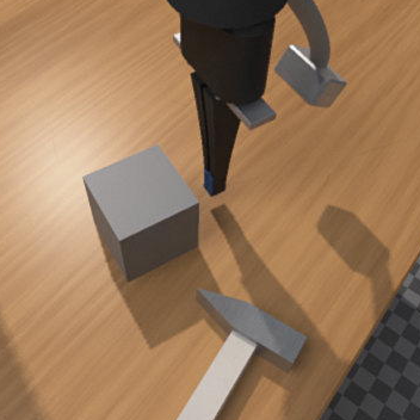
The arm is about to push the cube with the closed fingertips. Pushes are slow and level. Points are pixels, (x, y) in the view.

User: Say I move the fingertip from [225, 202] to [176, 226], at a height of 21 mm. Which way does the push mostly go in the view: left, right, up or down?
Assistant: left

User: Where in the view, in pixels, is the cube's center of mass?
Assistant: [142, 213]

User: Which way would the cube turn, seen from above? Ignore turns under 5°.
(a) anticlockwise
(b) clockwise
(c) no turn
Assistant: b
